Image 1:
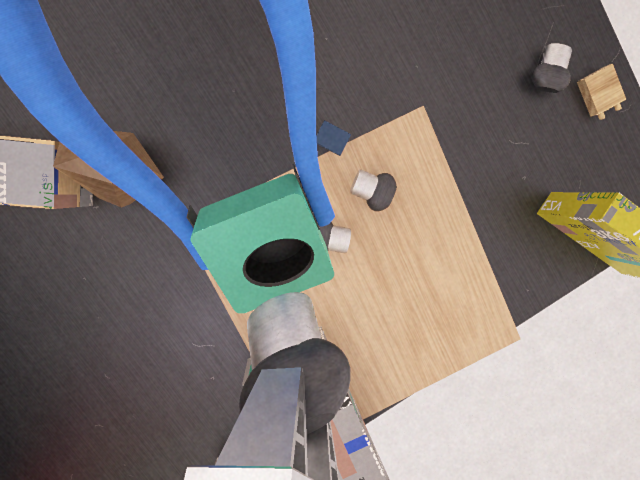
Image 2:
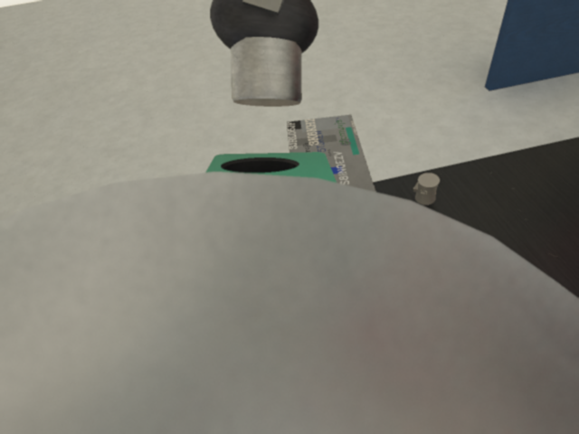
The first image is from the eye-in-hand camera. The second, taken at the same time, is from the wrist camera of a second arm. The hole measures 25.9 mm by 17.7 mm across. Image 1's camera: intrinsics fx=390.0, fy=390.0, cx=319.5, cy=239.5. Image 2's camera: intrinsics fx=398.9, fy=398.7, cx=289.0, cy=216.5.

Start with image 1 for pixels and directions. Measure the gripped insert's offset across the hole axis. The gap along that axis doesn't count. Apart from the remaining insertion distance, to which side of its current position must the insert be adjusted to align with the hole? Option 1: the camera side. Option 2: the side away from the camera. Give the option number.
1

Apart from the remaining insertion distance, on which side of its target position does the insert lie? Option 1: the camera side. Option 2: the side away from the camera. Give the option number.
2

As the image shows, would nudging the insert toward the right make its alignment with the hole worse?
No

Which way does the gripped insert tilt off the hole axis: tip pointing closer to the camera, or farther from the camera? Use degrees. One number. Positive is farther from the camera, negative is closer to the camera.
-17

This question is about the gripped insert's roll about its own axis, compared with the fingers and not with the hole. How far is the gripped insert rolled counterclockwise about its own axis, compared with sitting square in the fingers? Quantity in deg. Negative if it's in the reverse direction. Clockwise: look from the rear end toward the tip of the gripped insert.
+16

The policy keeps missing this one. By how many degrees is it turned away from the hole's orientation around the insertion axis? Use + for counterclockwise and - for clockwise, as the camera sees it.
16°

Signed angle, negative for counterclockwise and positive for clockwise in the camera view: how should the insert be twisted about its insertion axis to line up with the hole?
16°

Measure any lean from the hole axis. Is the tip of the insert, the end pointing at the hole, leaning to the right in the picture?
No
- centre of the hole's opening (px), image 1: [278, 263]
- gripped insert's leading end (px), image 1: [278, 311]
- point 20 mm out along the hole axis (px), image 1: [281, 295]
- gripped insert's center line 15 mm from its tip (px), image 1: [286, 350]
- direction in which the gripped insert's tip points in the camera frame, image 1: [-0.22, -0.70, 0.68]
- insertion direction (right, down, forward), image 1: [-0.14, -0.48, 0.87]
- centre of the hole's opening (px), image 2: [260, 164]
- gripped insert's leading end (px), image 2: [267, 102]
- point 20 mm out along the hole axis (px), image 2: [257, 106]
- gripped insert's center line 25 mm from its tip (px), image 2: [266, 26]
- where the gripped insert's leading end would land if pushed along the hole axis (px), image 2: [269, 160]
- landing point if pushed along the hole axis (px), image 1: [276, 277]

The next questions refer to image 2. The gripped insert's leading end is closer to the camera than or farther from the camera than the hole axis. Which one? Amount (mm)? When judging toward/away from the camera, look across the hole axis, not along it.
farther, 5.1 mm

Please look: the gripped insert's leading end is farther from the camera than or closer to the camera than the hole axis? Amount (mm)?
farther, 5.1 mm

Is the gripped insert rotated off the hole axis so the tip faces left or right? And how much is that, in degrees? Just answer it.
left, 1°
